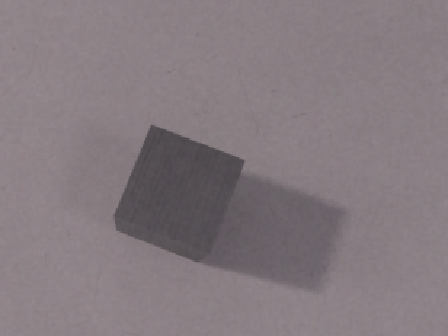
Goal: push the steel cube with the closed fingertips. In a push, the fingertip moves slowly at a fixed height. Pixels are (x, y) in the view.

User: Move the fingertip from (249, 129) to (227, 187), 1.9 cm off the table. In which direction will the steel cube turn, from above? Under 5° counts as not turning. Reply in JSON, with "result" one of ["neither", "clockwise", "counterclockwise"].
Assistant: {"result": "clockwise"}
